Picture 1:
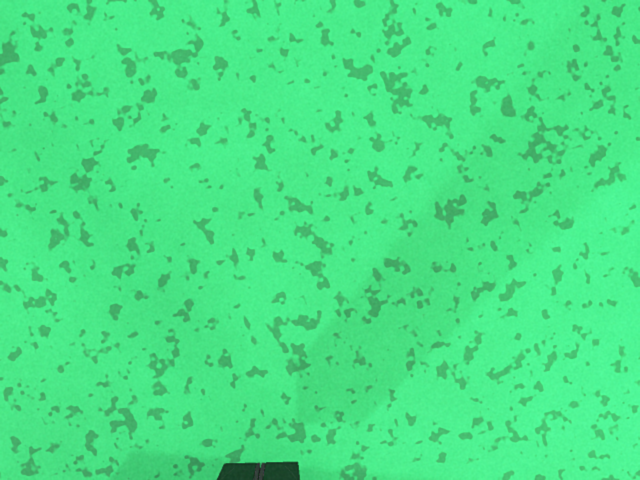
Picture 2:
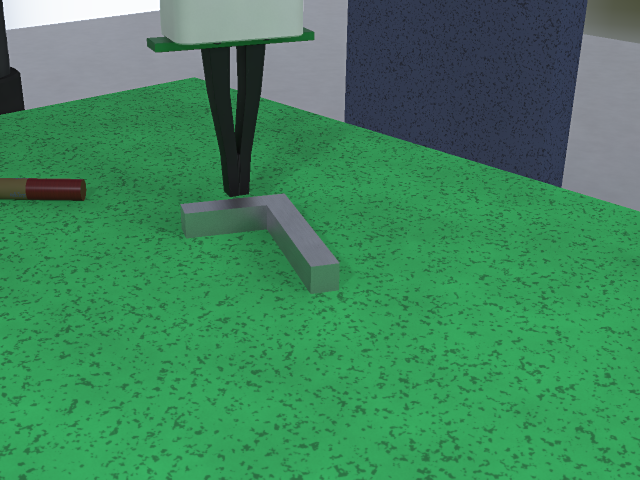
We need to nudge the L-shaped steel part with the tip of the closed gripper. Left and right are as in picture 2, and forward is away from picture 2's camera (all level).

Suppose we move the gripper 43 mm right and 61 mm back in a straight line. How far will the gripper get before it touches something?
About 16 mm
